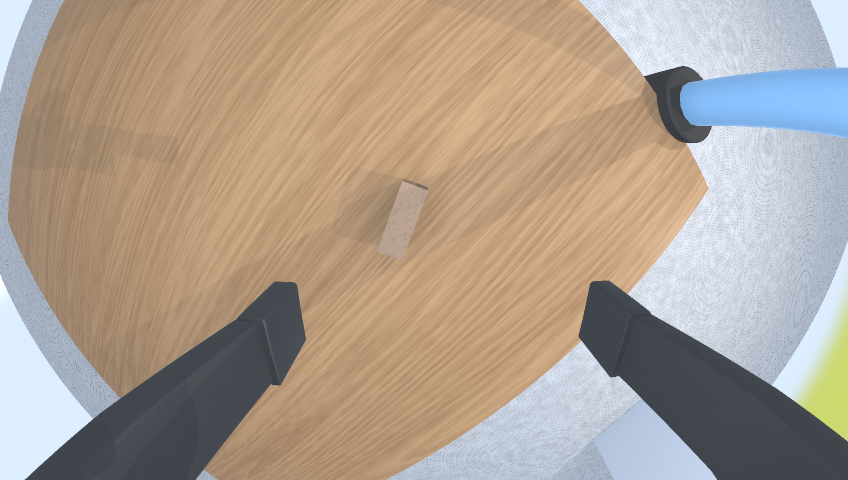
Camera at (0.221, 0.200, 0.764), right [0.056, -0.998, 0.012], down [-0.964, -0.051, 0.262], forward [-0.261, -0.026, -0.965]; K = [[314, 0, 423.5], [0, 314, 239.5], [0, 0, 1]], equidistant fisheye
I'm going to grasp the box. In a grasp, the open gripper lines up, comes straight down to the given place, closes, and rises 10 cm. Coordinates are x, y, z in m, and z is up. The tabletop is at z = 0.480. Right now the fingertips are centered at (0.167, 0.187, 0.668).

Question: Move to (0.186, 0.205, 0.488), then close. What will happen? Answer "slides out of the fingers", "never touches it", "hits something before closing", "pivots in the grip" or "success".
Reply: success

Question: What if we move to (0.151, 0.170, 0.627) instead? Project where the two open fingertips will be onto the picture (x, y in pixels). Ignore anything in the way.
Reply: (366, 305) and (570, 301)

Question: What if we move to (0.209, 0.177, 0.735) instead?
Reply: (178, 271) and (786, 261)
